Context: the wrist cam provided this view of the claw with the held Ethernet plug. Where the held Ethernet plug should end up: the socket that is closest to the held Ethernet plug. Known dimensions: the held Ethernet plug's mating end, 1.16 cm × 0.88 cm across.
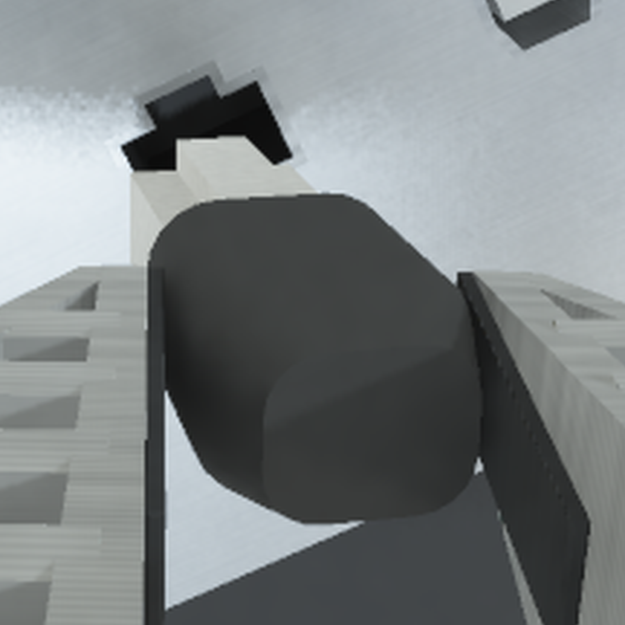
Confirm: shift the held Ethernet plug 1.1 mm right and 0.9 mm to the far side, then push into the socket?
No. Swing the held Ethernet plug's tail end 8.2° left, pivoting on its tip. Twist it 26.0° counterclockwise, as seen from its tail end. Then make that move, and push it straight in.
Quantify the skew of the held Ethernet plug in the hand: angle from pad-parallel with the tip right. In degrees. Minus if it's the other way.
-11.5
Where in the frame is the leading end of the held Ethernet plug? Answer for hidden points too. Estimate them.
[209, 211]
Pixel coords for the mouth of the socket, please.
[206, 151]
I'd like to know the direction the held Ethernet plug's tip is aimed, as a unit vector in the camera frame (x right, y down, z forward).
[-0.17, -0.21, 0.96]
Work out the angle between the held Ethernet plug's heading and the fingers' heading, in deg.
12.7°
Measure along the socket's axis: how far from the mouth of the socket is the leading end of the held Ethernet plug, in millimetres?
14.4 mm
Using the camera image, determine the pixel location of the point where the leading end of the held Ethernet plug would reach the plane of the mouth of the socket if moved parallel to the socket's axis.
[190, 145]
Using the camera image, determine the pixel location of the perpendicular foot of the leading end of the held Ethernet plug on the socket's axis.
[227, 218]
